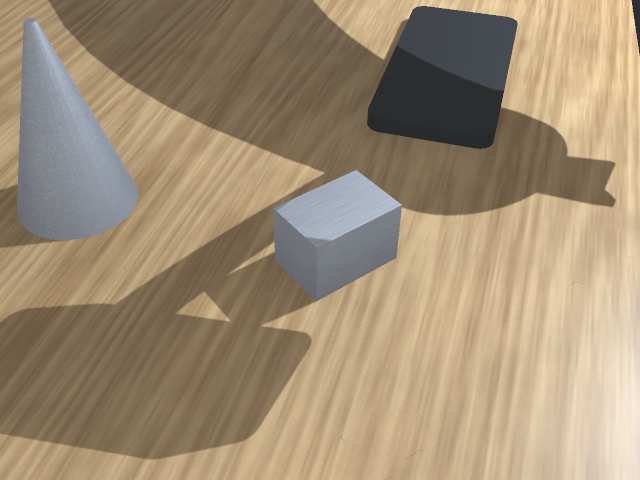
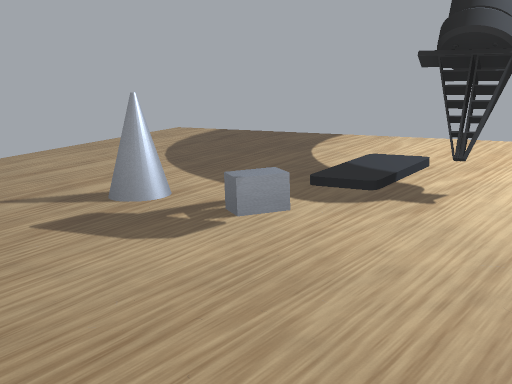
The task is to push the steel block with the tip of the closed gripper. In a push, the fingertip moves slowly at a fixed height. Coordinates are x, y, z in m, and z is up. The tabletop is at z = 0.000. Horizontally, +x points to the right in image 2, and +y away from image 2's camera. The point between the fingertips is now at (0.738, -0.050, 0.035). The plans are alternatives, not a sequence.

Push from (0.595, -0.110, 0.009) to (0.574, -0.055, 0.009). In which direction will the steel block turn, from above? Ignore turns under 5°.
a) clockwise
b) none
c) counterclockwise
c

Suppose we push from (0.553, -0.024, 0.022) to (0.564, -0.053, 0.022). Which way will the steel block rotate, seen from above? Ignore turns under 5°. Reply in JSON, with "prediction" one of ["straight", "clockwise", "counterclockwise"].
{"prediction": "straight"}

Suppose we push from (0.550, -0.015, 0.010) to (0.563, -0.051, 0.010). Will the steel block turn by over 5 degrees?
No
